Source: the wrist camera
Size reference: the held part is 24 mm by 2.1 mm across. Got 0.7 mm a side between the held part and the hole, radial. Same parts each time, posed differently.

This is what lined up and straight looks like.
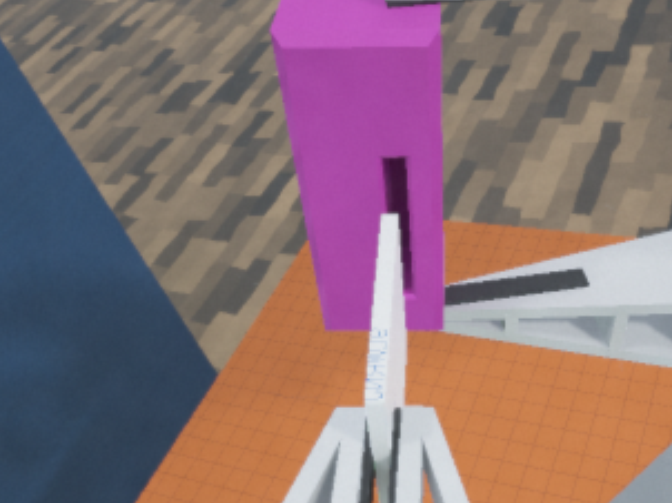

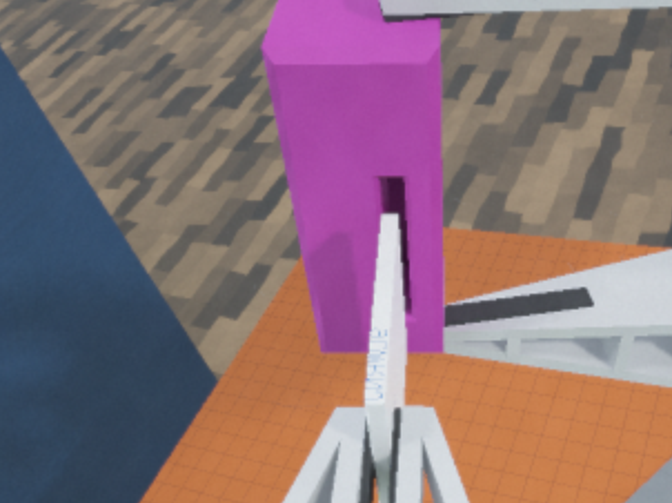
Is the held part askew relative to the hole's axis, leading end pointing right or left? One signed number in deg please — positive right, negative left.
0

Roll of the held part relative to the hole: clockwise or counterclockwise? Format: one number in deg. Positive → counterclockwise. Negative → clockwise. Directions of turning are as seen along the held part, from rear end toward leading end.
0

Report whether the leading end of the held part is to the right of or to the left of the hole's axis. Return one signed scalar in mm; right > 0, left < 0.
0.1
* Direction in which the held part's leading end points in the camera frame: [0.01, -0.77, 0.64]

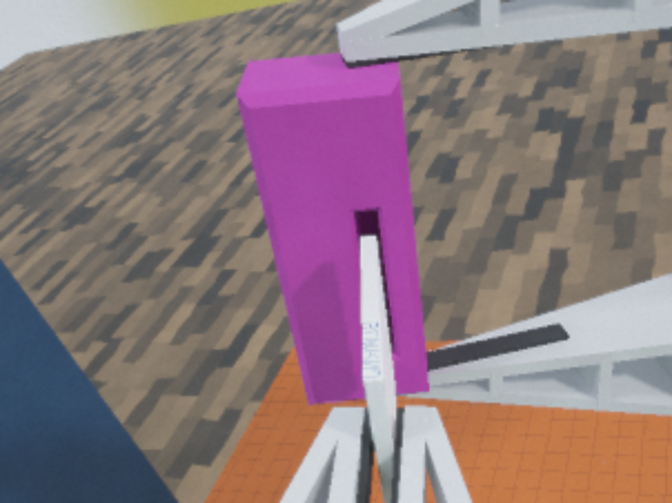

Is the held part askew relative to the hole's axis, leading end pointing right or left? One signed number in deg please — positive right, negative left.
0

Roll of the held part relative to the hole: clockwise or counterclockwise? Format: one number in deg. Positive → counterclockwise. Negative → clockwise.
0

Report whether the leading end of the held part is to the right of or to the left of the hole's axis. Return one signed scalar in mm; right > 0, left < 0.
0.2
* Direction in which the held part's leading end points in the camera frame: [-0.09, -0.64, 0.77]

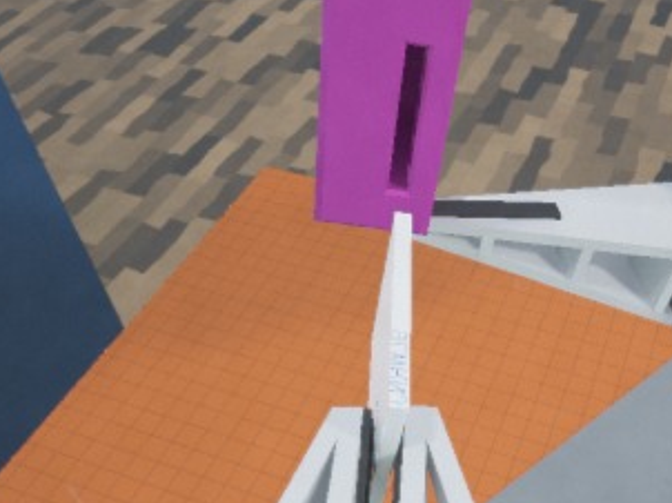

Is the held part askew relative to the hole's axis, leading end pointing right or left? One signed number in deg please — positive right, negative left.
-1

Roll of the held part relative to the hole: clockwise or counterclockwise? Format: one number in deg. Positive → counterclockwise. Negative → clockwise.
-2

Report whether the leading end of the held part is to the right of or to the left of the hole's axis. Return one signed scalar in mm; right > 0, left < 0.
-0.9
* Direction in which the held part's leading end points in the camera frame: [-0.01, -0.78, 0.62]

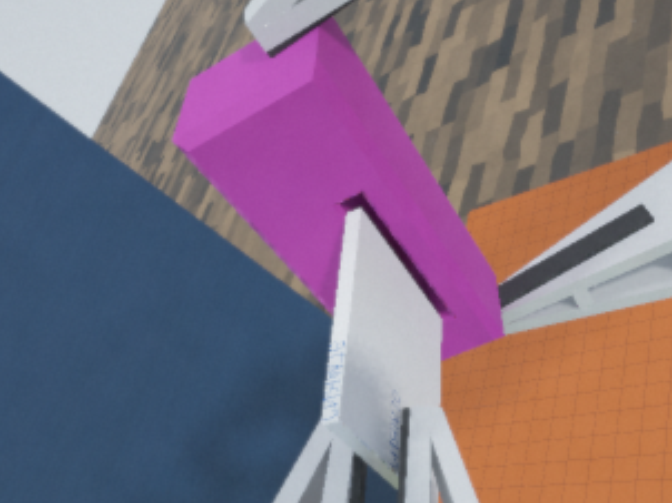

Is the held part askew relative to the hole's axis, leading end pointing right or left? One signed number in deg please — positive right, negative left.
4

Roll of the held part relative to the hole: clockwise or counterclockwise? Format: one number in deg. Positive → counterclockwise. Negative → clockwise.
-2

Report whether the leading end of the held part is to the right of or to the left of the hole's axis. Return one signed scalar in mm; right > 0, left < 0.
-0.2
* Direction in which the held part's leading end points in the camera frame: [0.02, -0.83, 0.55]
